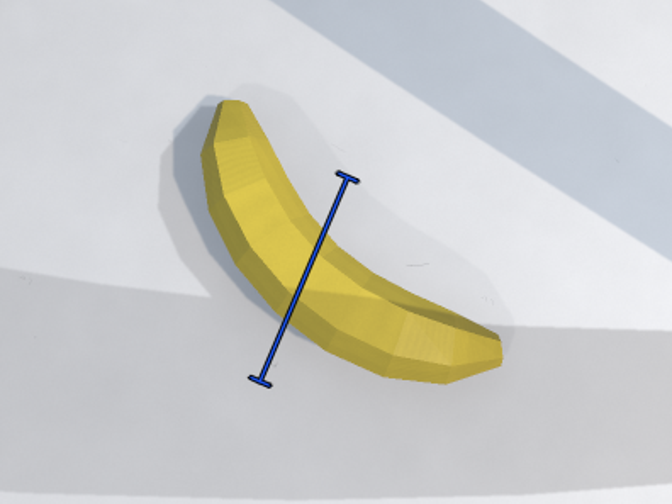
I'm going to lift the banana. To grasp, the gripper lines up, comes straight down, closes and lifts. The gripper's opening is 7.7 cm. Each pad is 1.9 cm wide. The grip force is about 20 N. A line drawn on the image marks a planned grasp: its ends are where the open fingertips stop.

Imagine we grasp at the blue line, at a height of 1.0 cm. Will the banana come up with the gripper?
Yes.
